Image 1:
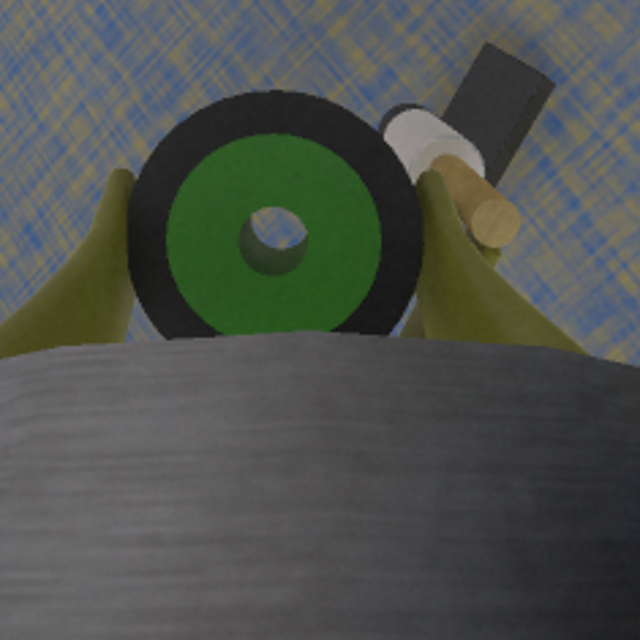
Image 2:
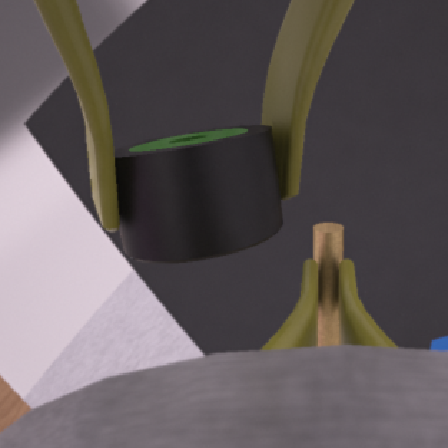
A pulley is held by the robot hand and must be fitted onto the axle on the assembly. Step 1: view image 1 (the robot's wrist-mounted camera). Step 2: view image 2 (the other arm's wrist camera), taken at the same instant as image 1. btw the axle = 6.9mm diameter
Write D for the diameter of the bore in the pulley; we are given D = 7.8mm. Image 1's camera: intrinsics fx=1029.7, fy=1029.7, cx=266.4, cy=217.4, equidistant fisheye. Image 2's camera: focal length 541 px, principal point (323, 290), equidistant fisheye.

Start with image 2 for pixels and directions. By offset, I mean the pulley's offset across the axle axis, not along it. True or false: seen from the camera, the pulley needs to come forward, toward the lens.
False

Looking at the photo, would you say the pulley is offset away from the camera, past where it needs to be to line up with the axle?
No

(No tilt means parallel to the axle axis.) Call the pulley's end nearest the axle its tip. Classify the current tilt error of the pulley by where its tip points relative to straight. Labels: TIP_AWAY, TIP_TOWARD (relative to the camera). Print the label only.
TIP_TOWARD

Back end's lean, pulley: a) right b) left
b

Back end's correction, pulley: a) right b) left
a

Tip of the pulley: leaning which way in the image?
Right

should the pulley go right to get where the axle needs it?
yes
